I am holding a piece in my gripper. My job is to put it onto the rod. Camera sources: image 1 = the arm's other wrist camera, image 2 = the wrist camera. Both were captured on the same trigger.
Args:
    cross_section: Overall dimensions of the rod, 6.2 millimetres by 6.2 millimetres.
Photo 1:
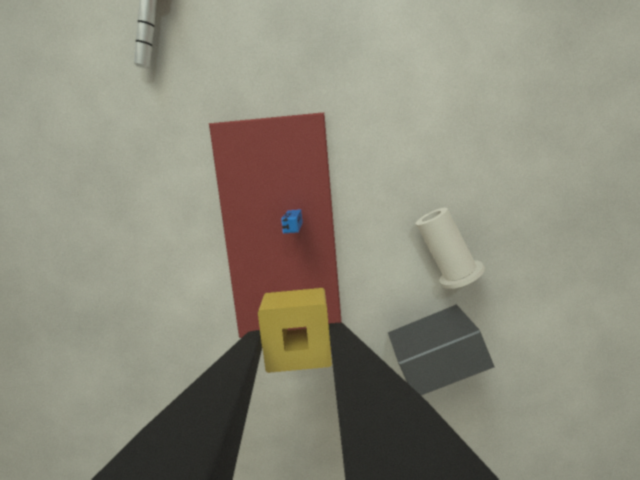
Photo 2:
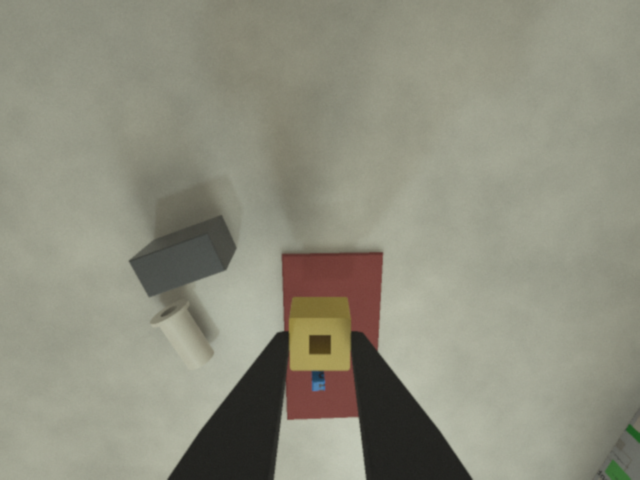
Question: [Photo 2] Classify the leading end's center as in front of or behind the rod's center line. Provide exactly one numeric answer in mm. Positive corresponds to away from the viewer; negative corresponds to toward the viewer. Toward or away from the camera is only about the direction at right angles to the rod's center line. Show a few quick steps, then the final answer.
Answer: Leading end at [319, 321], rod at [318, 386]
Gap along the axis ≈ 3.7 mm
Pushed straight on, it lands at [319, 317]
Its miss has a component of 68.7 px toward the viewer
Scale that way ≈ 1.83 px/mm
Offset = 68.7 / 1.83 = 37.5 mm
Answer: -37.5
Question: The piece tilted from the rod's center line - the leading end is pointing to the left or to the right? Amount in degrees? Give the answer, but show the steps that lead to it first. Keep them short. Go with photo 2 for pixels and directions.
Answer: Leading end at [319, 321]
10 mm back along its center line: [319, 333]
If it were straight, that would be at [321, 333]
The difference has a component of 1.2 px to the left
At about 2.38 px/mm, that's 1.2 / 2.38 = 0.5 mm
Its tail end leans asin(0.5 / 10) = 3° that way, so its leading end points to the right
Answer: 3° right
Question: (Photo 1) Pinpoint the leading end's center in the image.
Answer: [297, 318]
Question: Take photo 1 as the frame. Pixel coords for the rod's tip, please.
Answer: [289, 225]
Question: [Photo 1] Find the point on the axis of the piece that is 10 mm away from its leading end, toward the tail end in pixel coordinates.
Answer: [296, 329]
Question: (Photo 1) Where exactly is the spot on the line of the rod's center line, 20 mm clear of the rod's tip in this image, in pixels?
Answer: [283, 235]
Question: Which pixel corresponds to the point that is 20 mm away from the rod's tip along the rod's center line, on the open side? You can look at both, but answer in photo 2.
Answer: [320, 417]
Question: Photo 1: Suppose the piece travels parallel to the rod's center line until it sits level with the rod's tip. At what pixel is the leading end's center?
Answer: [297, 315]
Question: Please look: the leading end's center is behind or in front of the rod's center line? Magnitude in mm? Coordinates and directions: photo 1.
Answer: 34.9 mm behind
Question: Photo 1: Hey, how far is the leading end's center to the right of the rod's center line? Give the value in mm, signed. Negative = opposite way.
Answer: +14.2
